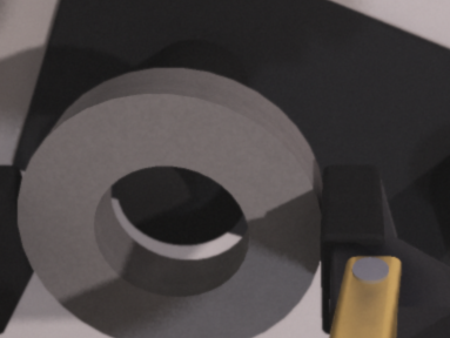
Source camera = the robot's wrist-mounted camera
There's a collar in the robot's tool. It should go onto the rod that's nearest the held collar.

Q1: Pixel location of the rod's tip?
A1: (183, 194)

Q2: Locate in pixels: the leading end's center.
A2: (183, 199)

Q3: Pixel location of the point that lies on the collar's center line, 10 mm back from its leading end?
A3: (172, 232)

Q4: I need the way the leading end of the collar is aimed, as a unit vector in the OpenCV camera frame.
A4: [-0.01, -0.46, 0.89]

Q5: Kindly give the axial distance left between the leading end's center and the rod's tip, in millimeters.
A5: 5.6

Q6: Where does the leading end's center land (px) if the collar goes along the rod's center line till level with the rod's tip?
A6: (185, 181)

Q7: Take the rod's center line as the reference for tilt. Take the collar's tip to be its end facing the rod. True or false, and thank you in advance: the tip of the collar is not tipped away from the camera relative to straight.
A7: False

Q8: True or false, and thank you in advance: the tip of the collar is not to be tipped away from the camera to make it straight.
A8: True

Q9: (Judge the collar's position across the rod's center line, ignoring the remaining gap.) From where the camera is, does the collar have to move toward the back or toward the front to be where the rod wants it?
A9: back

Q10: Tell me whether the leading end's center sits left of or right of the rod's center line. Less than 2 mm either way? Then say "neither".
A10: neither
